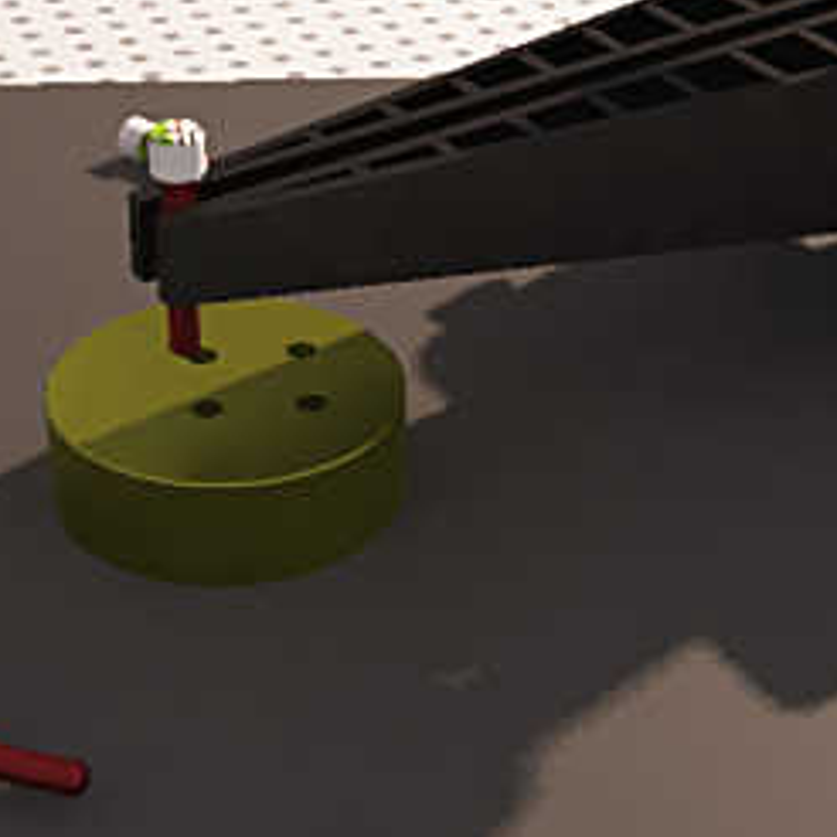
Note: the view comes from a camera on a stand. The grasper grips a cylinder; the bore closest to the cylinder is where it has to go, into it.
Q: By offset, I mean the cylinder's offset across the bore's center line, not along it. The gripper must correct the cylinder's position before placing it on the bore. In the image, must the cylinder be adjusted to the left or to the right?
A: To the right
